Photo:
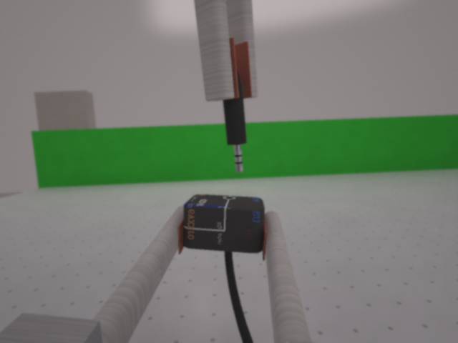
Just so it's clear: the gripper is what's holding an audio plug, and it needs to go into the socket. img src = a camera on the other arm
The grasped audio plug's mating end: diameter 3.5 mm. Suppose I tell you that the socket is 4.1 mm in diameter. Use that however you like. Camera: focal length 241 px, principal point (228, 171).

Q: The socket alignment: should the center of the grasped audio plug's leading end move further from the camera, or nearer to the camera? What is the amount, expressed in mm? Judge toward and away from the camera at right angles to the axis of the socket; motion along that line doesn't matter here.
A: Can't tell exactly from this view: probably between 2.0 mm nearer and 8.0 mm further. A closer look or another angle would help.
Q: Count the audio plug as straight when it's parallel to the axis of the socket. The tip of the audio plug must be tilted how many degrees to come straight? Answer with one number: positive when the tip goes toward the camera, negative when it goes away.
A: +8°
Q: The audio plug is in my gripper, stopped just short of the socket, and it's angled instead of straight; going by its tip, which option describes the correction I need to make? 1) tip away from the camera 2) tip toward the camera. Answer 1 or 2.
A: 2
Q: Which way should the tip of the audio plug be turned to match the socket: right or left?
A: Left
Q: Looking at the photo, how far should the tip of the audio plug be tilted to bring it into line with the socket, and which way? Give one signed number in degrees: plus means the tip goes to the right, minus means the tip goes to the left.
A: -7°
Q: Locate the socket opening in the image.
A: (229, 197)
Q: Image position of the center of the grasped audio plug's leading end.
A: (239, 171)
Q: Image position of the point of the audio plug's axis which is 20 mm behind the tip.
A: (235, 130)
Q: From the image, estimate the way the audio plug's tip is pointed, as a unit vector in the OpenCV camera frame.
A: [0.10, 0.96, 0.24]
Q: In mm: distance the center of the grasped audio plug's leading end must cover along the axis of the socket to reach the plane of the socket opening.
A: 13.9 mm
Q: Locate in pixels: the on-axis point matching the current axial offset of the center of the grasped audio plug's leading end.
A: (230, 170)
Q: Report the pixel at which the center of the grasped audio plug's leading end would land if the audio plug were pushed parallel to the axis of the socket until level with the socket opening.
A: (238, 199)
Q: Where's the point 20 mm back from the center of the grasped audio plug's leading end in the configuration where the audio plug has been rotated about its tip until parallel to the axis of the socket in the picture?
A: (241, 130)
